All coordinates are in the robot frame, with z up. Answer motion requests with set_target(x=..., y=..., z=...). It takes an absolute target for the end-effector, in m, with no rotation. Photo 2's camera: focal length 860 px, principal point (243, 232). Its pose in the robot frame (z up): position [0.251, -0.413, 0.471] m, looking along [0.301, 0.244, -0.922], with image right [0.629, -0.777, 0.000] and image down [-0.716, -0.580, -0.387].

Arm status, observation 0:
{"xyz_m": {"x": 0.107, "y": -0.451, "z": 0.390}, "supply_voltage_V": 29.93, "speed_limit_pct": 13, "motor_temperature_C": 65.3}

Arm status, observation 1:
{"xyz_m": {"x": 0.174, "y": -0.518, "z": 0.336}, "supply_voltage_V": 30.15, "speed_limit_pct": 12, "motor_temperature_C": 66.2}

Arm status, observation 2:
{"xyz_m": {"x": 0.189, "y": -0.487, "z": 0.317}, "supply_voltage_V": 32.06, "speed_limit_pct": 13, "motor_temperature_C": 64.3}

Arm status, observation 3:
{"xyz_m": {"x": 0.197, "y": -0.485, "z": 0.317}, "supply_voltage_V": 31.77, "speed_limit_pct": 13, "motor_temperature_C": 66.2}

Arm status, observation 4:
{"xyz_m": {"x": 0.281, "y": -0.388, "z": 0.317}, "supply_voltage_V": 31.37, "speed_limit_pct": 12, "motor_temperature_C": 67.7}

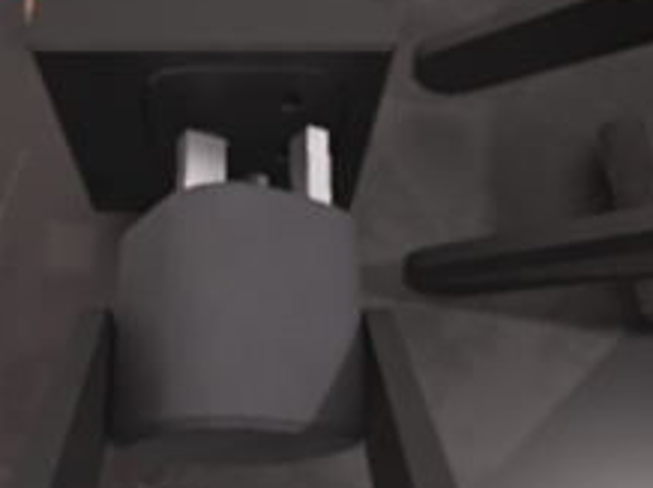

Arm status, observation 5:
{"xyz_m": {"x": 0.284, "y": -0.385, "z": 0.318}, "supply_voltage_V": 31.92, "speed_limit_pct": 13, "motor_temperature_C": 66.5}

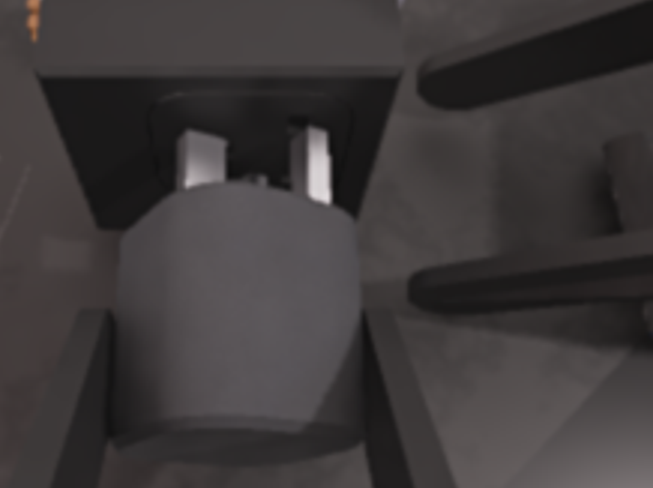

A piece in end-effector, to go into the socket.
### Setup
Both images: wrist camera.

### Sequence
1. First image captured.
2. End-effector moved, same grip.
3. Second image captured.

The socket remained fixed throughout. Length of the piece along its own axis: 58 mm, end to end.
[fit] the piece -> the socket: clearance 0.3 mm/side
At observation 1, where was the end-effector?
{"x": 0.174, "y": -0.518, "z": 0.336}
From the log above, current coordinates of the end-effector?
{"x": 0.284, "y": -0.385, "z": 0.318}
